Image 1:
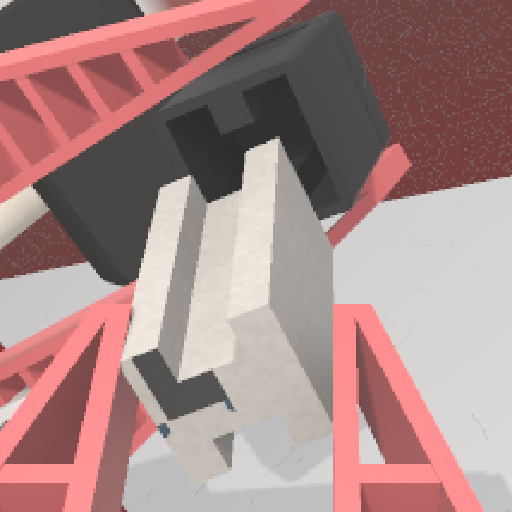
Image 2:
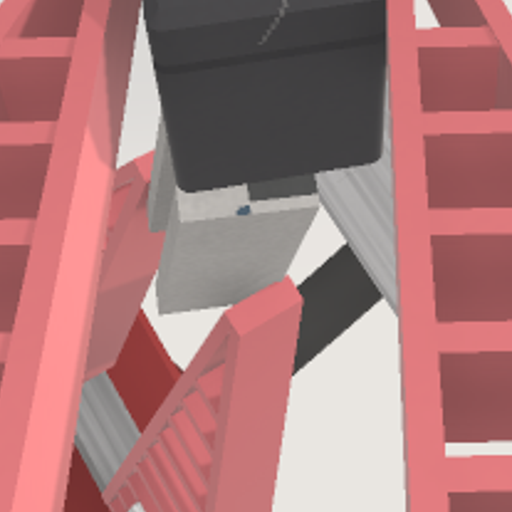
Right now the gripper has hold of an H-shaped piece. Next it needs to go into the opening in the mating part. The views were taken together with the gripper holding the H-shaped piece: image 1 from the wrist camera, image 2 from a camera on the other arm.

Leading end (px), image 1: (247, 217)
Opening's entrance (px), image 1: (253, 161)
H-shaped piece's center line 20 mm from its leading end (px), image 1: (237, 315)
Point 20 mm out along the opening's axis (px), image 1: (196, 231)
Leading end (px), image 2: (241, 147)
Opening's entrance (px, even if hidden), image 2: (267, 90)
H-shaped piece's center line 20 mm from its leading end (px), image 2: (220, 215)
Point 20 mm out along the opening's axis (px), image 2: (275, 201)
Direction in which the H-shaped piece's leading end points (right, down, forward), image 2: [0.18, -0.49, -0.85]
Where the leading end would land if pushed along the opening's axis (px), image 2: (234, 81)
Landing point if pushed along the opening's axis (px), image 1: (275, 179)
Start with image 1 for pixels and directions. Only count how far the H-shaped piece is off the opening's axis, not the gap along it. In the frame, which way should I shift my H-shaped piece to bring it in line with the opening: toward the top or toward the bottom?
top
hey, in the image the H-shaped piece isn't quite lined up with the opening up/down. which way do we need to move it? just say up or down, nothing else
up
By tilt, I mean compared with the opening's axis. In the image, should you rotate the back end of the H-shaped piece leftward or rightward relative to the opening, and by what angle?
Leftward, 13°
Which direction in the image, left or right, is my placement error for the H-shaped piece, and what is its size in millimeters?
Right, 2.5 mm
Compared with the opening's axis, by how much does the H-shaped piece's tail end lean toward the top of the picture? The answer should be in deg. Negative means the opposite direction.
-3
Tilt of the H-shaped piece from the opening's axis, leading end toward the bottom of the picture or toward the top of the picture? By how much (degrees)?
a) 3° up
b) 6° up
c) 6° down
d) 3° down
a
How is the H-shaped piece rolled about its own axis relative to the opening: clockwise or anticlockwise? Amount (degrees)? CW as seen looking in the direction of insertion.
1° clockwise
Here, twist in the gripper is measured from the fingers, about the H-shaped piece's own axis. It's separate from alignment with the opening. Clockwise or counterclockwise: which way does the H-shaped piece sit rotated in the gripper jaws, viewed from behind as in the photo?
Counterclockwise
